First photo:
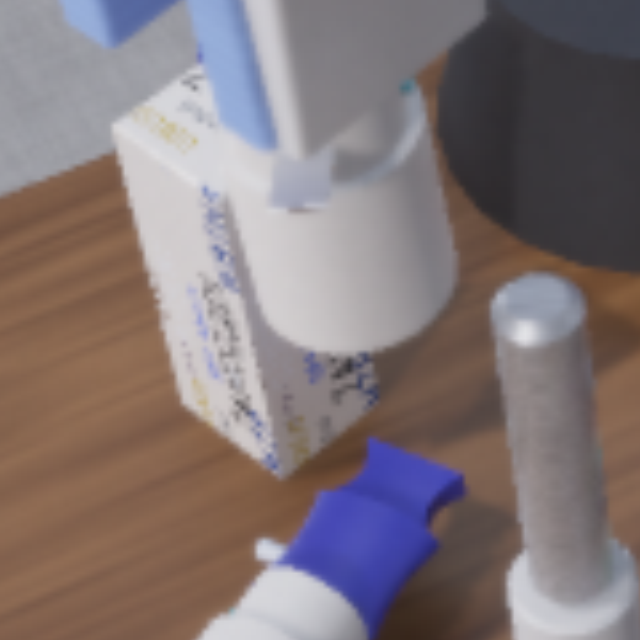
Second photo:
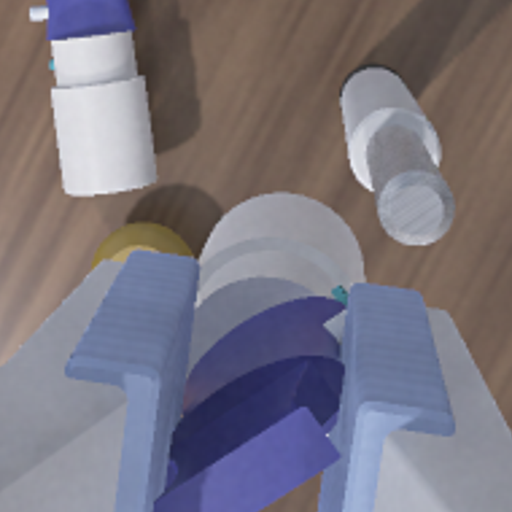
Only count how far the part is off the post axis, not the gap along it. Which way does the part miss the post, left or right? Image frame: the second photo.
left
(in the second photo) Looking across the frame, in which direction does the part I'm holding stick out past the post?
To the left.
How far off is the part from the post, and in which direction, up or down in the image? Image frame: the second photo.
8 mm down
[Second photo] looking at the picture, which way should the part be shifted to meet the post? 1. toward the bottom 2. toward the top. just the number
2
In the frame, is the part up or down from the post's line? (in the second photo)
It's down from the line in the frame.
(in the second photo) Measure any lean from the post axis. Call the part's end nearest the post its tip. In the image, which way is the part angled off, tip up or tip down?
Tip up
